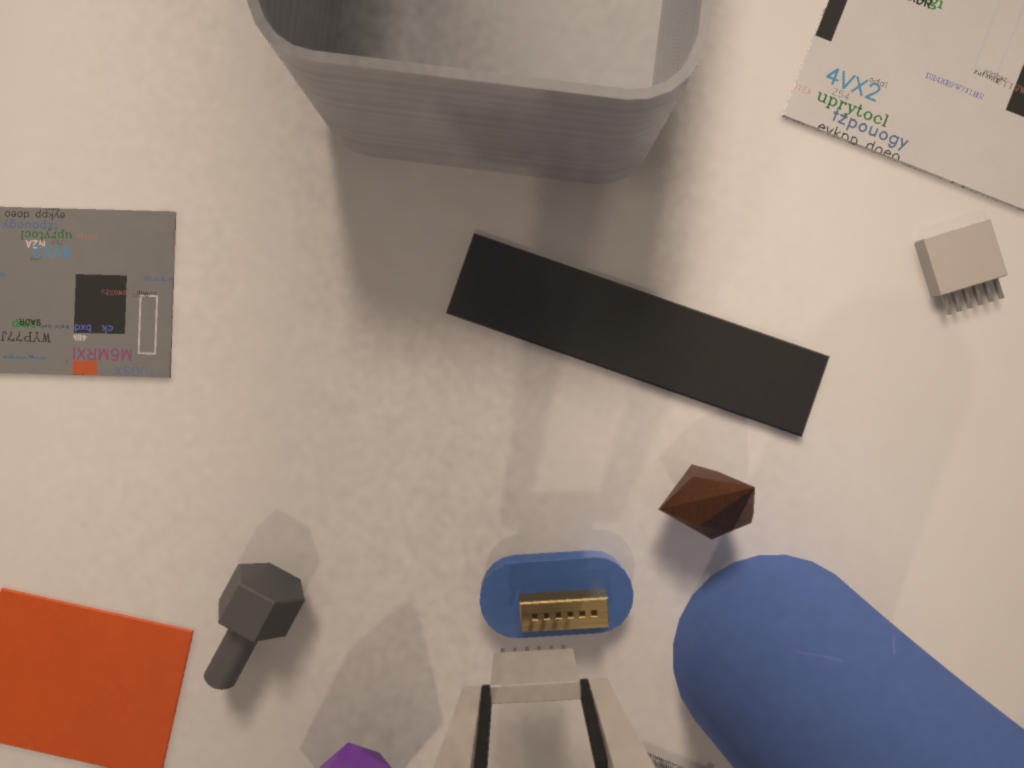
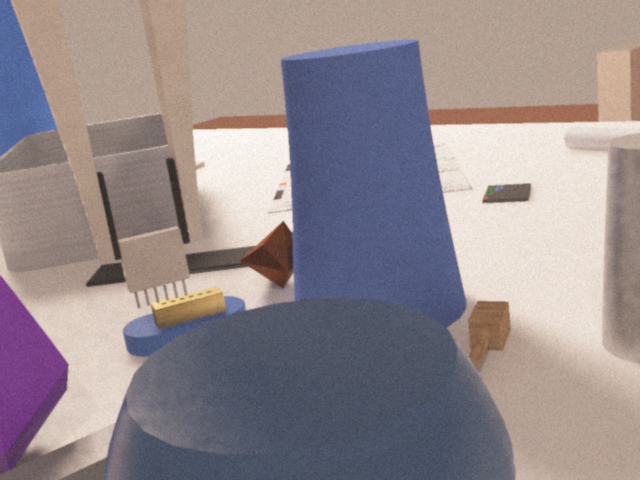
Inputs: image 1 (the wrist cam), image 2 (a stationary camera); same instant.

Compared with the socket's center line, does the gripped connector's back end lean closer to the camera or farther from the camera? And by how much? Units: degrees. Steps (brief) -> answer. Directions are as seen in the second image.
If it were straight, the gripped connector would be seen about 71° from end-on
It's seen about 72° from end-on
Its back end leans 72 - 71 = 1° farther from the camera, so its leading end points closer to the camera
So: farther, 1 degree
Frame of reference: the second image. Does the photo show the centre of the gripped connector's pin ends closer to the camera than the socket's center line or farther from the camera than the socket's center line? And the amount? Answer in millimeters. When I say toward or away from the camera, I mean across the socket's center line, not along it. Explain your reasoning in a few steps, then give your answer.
The second image: leading end at x=163, y=301, socket at x=186, y=297
The first image: leading end at x=533, y=648, socket at x=564, y=615
Let g be the gap along the axis, d the offset away from the second image's camera, and s the offset to the right in the second image
s ≈ -8.7 mm
In the second image it looks 0.3 mm out along the axis: 0.94 g + 0.33 d + 0.01 s = 0.3
In the first image it looks 6.8 mm out along the axis: 0.38 g - 0.88 d + 0.28 s = 6.8
Solving: g = 3.6 mm, d = -9.0 mm
So: closer, 9.0 mm
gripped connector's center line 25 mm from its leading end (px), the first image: x=535, y=691
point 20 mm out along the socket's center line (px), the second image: x=176, y=247
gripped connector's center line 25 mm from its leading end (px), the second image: x=148, y=235
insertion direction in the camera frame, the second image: [0.14, 0.95, 0.29]
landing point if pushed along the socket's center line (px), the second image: x=164, y=310
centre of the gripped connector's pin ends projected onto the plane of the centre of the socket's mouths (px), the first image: x=532, y=642
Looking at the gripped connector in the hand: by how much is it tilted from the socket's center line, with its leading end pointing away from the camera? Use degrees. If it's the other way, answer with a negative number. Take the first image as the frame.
2
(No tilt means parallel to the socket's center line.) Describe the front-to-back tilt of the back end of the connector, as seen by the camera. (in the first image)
Leaning toward the camera
